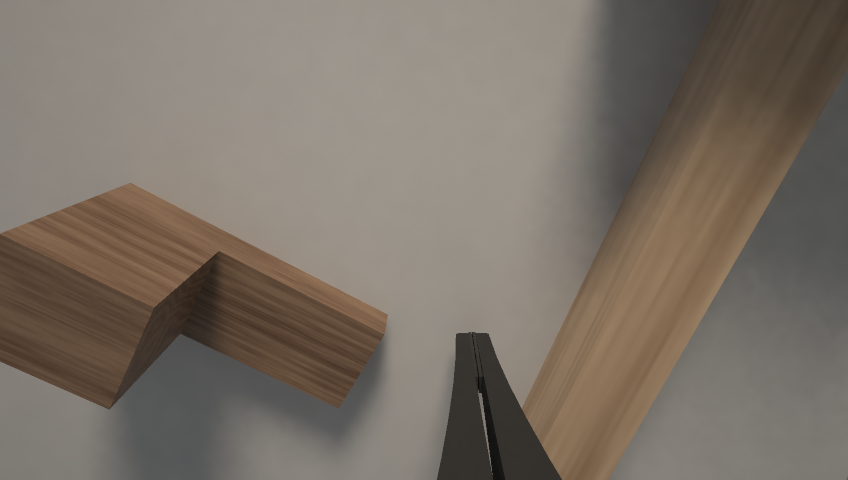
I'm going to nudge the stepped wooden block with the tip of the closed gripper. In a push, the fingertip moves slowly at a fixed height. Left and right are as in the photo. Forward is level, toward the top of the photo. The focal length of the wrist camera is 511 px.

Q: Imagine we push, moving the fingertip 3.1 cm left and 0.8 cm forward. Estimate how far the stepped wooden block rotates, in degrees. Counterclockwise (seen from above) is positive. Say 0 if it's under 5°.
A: 0
